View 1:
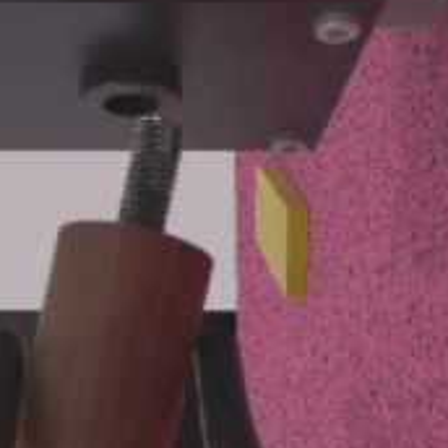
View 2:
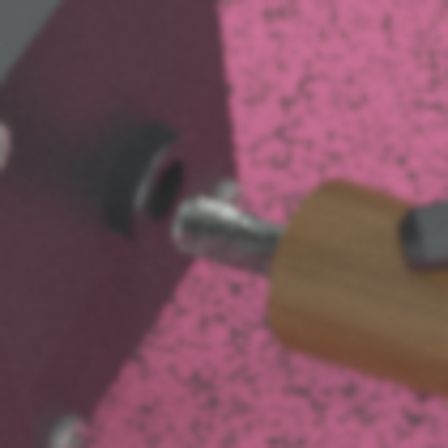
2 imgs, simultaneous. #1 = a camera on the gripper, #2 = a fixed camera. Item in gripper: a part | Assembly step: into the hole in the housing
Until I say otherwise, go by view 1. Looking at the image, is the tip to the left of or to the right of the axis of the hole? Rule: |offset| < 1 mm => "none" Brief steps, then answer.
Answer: Tip at [162, 125], hole at [130, 105]
Gap along the axis ≈ 3.2 mm
Pushed straight in, it lands at [162, 106]
Its miss has a component of 31.8 px to the right
Scale that way ≈ 6.44 px/mm
Offset = 31.8 / 6.44 = 4.9 mm
Final answer: Right
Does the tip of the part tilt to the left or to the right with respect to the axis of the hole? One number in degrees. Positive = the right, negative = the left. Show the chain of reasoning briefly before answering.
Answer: Tip at [162, 125]
30 mm back along its center line: [122, 310]
If it were straight, that would be at [165, 314]
The difference has a component of 43.4 px to the left
At about 6.8 px/mm, that's 43.4 / 6.8 = 6.4 mm
Its tail end leans asin(6.4 / 30) = 12° that way, so its tip points to the right
Final answer: 12
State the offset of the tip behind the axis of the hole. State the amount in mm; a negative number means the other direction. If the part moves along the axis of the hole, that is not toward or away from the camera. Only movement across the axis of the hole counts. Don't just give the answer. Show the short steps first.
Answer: View 1: tip at [162, 125], hole at [130, 105]
View 2: tip at [189, 224], hole at [167, 191]
Let g be the gap along the axis, d the offset away from view 1's camera, and s the offset to the right in view 1
s ≈ 4.9 mm
In view 1 it looks 3.1 mm out along the axis: 0.92 g + 0.4 d - 0.01 s = 3.1
In view 2 it looks 2.8 mm across the axis (down is positive): 0.89 d + 0.46 s = 2.8
Solving: g = 3.2 mm, d = 0.6 mm
Final answer: 0.6
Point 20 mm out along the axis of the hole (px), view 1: [131, 228]
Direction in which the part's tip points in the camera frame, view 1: [0.21, -0.94, 0.28]
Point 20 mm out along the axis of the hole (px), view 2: [300, 250]
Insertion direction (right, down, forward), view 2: [-0.89, -0.41, 0.18]
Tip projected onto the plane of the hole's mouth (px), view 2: [168, 215]
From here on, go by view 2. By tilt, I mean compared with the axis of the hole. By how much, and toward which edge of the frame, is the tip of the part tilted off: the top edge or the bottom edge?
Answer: 5° toward the bottom edge
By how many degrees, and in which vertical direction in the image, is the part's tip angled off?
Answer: 5° down
